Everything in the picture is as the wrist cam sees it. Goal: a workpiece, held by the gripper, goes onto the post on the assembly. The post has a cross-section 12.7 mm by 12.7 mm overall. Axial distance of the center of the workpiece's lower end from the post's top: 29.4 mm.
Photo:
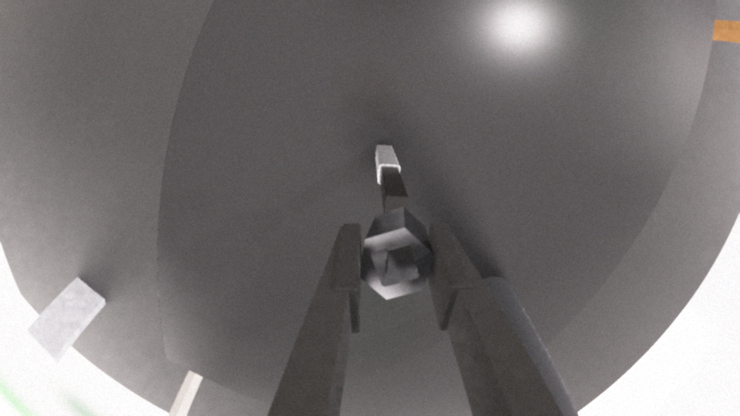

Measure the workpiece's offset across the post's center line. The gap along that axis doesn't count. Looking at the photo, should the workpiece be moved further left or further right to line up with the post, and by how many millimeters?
Further right, 2.3 mm

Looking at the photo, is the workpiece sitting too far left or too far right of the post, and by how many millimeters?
Too far left, 2.3 mm

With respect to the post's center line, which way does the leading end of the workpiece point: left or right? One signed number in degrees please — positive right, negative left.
3

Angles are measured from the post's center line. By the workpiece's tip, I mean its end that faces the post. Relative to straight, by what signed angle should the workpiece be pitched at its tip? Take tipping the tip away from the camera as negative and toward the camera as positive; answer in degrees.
+15°

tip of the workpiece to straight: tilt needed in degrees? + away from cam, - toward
-15°

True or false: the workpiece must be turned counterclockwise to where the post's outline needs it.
False

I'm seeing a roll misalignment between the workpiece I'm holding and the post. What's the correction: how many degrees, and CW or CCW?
23° CW

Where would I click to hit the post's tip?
(396, 207)

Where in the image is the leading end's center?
(397, 234)

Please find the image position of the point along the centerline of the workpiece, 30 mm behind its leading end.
(395, 257)

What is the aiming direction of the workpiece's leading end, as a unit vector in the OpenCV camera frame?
[0.11, -0.18, 0.98]

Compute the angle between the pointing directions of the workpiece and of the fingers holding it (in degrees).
19 degrees

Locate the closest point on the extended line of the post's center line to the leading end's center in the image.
(402, 233)

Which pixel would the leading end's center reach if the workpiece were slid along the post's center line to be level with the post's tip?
(392, 207)

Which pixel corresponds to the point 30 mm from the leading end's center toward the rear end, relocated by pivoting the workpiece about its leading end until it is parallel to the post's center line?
(404, 274)
